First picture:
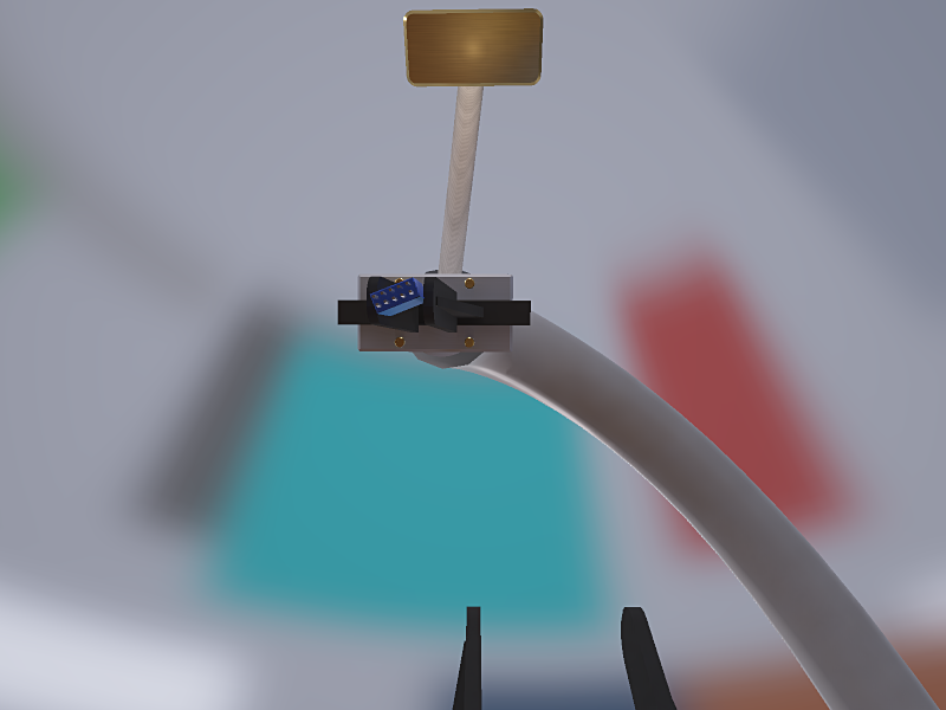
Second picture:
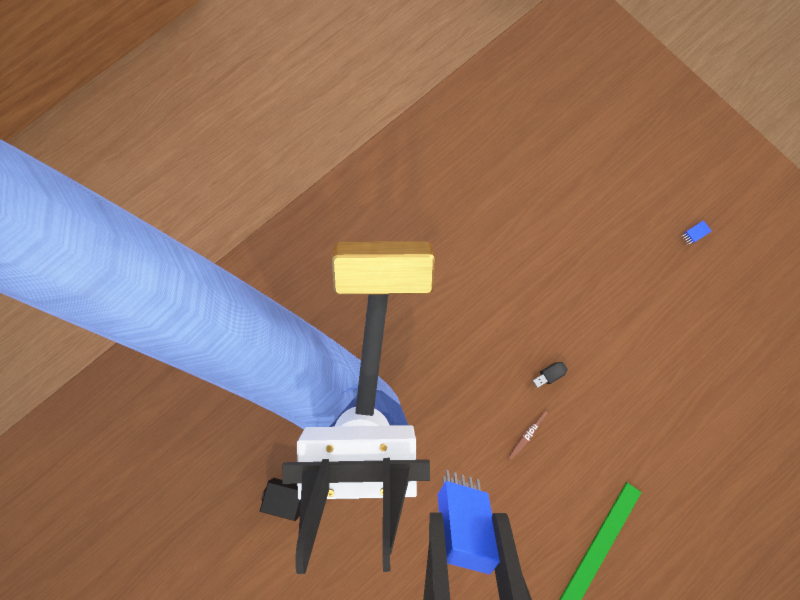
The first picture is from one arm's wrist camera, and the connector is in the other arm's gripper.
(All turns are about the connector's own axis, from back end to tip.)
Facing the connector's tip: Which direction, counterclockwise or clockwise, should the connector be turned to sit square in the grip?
clockwise
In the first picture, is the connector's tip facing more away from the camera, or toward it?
toward
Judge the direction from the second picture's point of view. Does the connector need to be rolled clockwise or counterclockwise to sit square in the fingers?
counterclockwise
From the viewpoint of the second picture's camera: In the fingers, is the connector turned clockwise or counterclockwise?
clockwise
